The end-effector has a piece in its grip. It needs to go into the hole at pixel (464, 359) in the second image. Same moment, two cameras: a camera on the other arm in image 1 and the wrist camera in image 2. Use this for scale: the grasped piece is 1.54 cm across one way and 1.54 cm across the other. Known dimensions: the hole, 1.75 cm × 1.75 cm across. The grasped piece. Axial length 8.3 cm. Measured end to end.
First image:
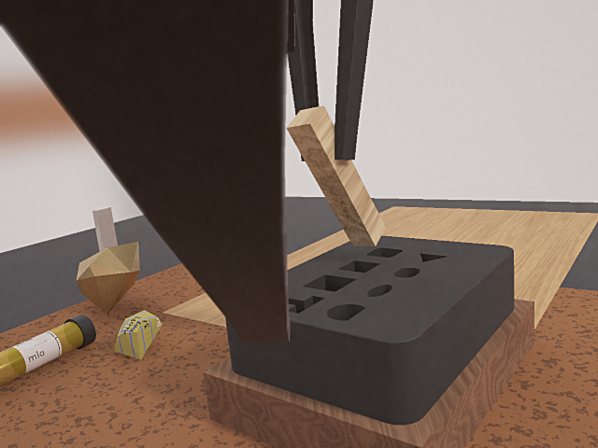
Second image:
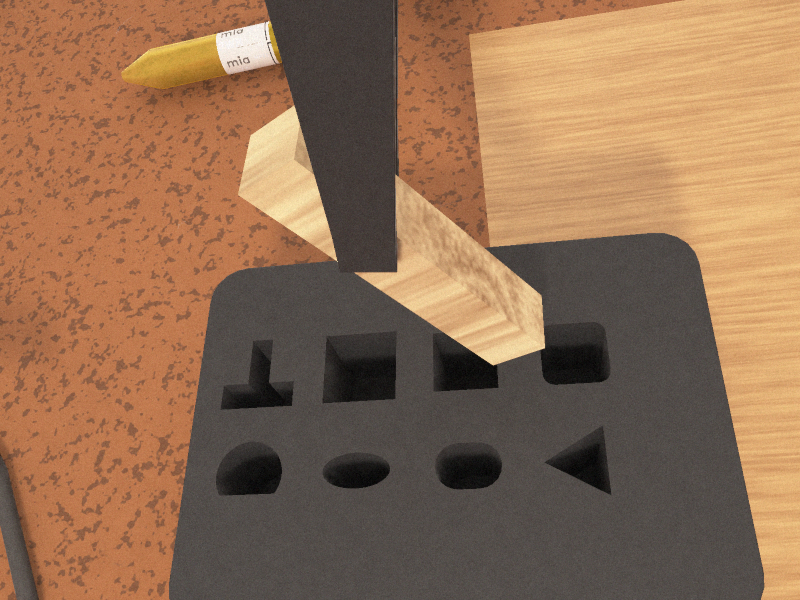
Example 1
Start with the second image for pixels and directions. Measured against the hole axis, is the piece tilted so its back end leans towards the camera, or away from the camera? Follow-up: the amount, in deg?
away, 9°

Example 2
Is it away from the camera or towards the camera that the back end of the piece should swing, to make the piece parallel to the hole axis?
towards

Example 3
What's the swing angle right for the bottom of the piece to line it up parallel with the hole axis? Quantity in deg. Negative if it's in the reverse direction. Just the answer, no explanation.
-29

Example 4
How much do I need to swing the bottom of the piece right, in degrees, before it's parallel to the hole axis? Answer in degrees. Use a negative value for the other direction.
-29
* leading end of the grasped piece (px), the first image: (369, 236)
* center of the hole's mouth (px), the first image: (359, 266)
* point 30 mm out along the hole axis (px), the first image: (355, 214)
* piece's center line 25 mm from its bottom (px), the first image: (352, 204)
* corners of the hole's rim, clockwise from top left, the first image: (337, 269), (354, 260), (380, 263), (364, 272)
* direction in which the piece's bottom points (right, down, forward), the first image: [0.45, 0.73, 0.52]
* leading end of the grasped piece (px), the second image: (517, 330)
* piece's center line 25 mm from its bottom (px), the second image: (458, 286)
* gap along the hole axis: 13.4 mm
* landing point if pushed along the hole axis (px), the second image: (519, 351)
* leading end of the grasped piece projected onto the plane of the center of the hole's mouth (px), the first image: (370, 258)

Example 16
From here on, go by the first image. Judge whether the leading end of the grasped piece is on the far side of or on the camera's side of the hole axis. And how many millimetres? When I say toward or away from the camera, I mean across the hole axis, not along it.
far side, 13.4 mm

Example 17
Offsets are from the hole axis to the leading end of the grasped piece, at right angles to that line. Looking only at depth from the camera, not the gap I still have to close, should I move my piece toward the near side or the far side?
Toward the near side.
